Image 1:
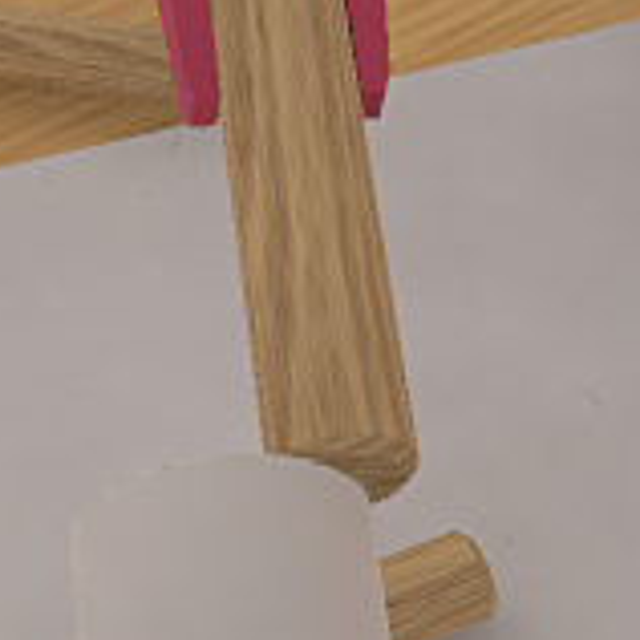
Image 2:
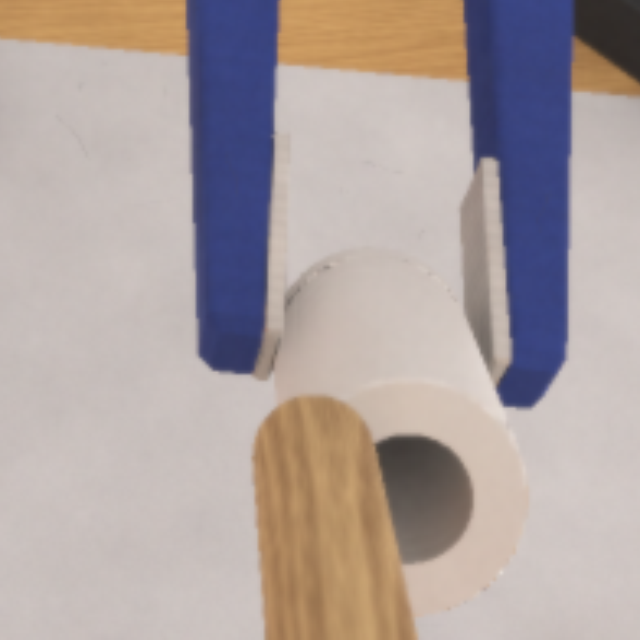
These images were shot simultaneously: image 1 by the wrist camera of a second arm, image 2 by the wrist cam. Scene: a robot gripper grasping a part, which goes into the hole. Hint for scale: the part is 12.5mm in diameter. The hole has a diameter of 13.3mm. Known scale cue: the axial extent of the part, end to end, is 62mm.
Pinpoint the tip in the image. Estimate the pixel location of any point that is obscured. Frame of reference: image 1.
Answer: [345, 484]
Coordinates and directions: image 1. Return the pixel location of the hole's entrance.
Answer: [220, 521]
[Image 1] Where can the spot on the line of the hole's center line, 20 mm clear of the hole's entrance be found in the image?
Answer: [195, 313]
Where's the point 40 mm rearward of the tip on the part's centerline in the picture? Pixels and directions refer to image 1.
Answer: [286, 83]
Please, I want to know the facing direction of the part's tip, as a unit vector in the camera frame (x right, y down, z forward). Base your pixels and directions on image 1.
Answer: [0.11, 0.87, -0.48]
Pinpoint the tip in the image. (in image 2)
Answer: [312, 449]
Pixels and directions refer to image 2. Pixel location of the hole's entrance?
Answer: [408, 499]
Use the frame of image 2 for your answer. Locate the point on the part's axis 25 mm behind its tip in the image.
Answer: [335, 604]
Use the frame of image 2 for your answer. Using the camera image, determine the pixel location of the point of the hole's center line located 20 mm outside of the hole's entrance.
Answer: [440, 625]
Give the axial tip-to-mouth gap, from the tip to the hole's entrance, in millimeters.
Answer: 0.1 mm
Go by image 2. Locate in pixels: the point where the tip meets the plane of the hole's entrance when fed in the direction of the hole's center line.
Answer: [312, 449]
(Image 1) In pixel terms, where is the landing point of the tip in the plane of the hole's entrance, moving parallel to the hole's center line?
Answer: [345, 485]
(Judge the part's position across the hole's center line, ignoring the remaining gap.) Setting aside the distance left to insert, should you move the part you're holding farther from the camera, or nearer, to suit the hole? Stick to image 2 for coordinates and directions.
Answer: Farther
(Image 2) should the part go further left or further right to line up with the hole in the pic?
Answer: further right
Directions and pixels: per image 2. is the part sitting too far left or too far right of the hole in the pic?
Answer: too far left
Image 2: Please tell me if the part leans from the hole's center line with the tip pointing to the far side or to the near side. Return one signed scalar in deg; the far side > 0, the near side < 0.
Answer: 0
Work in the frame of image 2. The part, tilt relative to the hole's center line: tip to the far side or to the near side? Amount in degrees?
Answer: 0°
